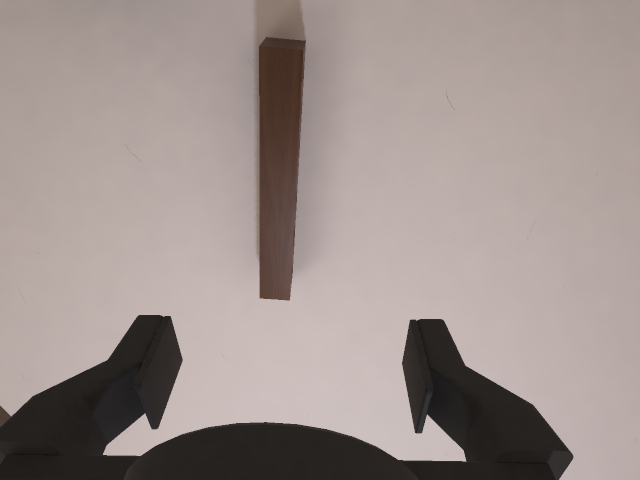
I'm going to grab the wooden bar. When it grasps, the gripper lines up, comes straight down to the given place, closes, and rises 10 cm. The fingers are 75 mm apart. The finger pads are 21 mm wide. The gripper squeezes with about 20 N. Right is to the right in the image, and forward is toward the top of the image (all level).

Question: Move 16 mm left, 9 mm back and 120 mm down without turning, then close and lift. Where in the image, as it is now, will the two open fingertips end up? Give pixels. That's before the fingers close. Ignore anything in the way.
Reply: (215, 191) and (343, 193)

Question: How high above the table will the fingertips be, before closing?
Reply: 18 mm

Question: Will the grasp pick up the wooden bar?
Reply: Yes

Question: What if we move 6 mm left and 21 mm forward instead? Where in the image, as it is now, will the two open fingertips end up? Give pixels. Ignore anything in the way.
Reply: (142, 289) and (392, 292)

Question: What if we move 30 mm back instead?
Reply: (193, 394) and (395, 397)

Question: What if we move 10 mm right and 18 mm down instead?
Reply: (219, 301) and (425, 304)

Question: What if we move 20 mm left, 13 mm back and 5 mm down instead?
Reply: (133, 353) and (343, 356)
